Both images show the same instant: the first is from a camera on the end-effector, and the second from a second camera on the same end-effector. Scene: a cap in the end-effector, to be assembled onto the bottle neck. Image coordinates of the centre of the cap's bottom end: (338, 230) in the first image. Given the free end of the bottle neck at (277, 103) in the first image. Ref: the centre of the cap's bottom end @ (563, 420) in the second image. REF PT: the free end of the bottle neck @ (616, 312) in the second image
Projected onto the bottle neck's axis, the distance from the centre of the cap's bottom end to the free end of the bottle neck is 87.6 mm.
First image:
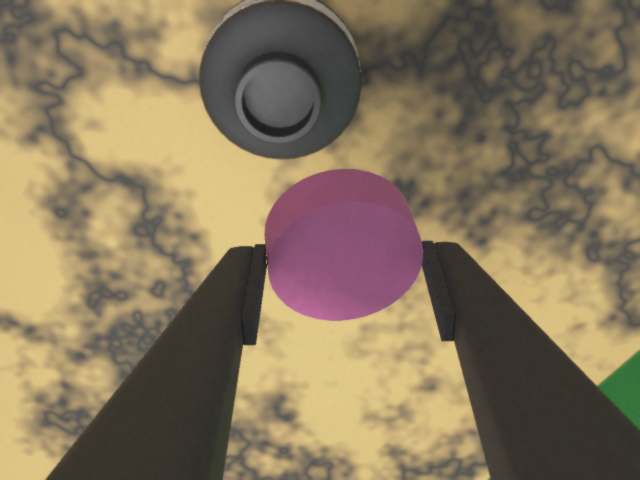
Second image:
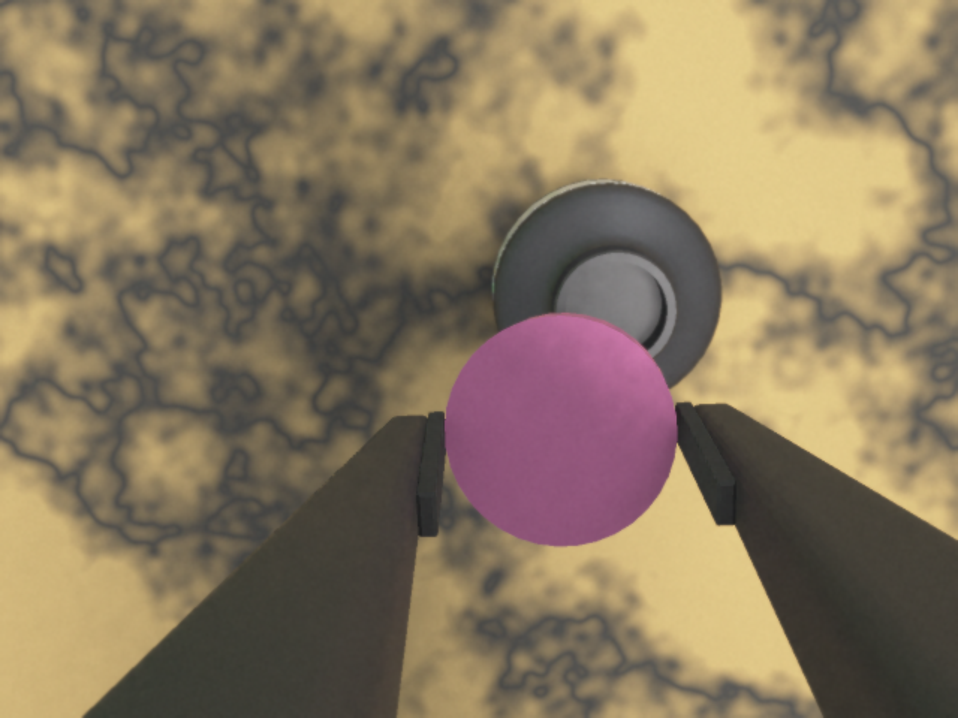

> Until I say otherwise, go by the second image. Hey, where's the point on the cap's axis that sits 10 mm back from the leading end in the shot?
(560, 429)

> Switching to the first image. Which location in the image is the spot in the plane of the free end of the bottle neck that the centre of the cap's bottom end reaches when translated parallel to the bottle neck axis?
(332, 100)

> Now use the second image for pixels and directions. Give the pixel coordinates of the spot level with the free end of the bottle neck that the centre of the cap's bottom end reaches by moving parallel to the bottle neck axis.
(538, 318)

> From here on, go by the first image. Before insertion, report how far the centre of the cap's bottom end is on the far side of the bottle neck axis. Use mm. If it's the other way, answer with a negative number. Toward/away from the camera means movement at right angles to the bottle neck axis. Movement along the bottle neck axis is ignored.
-2.2

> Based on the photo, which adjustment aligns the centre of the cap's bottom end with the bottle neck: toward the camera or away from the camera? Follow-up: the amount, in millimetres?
Away, 2.2 mm

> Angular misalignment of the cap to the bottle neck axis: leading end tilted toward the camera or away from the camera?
Toward

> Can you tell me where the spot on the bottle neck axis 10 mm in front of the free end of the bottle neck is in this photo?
(276, 114)

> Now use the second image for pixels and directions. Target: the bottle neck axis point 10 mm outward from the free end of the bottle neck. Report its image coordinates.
(621, 320)

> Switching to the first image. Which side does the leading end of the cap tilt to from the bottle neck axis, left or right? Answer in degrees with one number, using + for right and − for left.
-7

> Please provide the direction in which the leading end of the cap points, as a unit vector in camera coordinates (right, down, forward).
[-0.13, -0.62, 0.77]
